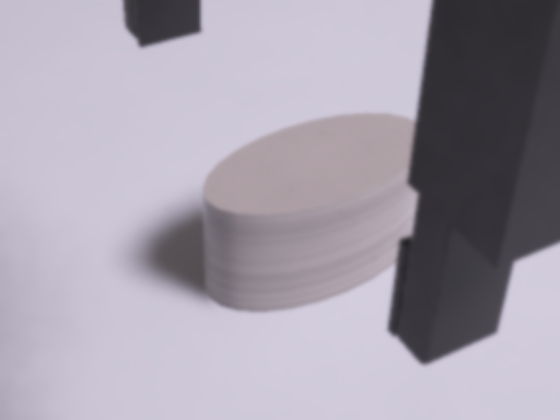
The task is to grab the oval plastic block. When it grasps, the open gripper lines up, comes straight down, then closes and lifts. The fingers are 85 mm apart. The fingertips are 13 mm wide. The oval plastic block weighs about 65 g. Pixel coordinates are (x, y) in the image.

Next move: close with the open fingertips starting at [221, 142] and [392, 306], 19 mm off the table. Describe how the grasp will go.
It's held firmly, and lifts cleanly.
